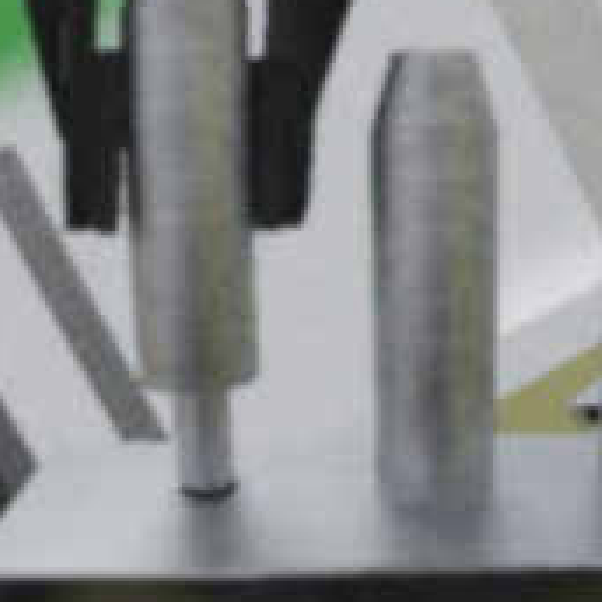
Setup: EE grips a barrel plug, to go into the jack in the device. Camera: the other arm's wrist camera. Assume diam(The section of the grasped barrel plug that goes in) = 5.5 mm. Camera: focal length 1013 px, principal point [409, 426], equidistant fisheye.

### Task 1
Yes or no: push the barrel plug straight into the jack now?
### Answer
Yes. It's lined up and straight, so slide it straight in.
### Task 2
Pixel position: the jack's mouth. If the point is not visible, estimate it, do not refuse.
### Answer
[209, 487]
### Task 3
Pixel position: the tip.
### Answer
[207, 486]
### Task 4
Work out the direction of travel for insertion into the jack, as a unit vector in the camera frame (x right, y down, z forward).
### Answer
[0.01, 0.94, 0.34]
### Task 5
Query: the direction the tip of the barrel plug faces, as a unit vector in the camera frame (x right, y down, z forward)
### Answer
[0.00, 0.94, 0.34]
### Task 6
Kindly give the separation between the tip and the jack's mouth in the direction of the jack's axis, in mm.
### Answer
0.2 mm
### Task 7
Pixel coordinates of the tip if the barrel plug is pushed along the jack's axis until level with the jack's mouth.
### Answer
[208, 487]
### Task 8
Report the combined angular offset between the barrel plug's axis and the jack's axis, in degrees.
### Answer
0.5°
